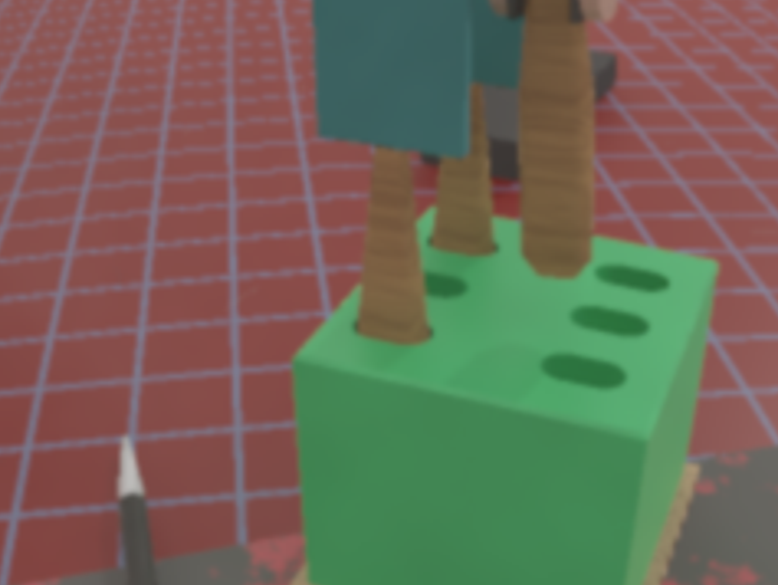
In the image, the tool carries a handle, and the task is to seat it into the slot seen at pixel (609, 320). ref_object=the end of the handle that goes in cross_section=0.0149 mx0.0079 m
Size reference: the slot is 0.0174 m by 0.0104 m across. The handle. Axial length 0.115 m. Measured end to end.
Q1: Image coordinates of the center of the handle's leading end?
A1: (556, 273)
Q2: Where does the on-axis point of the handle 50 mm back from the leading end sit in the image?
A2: (555, 37)
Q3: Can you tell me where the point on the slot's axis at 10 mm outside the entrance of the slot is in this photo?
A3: (614, 279)
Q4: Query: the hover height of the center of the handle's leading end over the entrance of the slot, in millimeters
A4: 10.5 mm
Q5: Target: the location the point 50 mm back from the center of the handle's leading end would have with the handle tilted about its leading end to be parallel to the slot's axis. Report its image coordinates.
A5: (572, 41)
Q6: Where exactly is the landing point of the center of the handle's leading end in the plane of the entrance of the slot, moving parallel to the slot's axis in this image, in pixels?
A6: (553, 317)
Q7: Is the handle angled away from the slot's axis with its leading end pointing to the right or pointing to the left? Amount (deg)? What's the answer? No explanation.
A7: right, 4 degrees
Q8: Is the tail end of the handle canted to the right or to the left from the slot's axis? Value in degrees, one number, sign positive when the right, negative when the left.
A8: -4
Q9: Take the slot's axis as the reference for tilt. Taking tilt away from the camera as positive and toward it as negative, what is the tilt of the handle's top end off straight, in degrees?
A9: +3°
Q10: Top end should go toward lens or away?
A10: toward
